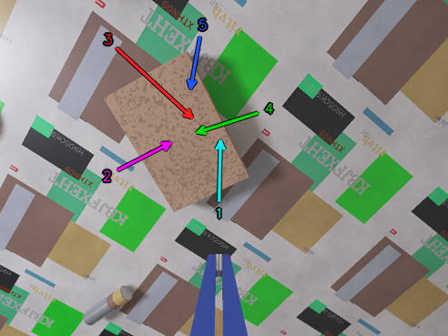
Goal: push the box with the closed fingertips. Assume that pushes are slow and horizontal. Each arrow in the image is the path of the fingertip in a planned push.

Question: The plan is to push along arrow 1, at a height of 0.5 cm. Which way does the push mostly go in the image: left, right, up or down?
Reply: up

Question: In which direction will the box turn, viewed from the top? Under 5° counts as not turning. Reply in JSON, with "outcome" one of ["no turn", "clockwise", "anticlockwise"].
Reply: {"outcome": "anticlockwise"}
